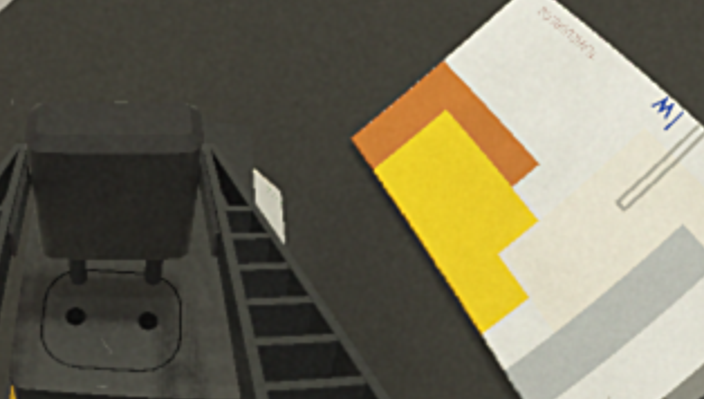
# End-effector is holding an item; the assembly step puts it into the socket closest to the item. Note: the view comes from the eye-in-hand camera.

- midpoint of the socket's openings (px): (111, 318)
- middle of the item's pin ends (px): (115, 279)
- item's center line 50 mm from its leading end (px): (114, 150)
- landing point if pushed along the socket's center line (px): (115, 297)
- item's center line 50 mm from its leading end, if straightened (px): (121, 161)

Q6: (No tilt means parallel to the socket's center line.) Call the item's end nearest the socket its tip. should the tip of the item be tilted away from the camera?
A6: yes

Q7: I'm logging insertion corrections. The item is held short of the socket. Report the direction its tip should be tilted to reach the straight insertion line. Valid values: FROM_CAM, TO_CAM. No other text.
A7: FROM_CAM

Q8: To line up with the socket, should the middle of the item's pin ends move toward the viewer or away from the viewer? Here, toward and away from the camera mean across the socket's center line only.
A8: toward

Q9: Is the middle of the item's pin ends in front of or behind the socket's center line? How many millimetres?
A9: behind, 6.4 mm

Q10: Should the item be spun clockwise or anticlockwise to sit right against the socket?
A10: clockwise

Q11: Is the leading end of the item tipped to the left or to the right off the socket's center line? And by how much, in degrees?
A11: right, 2°

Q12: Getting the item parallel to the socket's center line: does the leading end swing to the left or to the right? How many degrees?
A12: left, 2°
